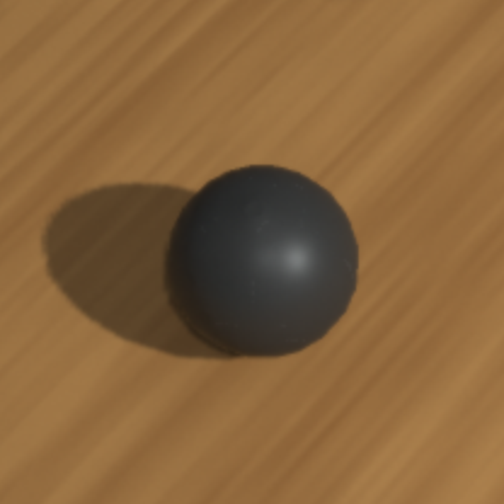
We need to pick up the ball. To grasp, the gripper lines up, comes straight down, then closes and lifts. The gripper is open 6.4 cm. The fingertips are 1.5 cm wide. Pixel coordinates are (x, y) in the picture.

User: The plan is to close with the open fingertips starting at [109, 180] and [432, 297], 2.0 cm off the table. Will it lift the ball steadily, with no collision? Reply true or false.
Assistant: true
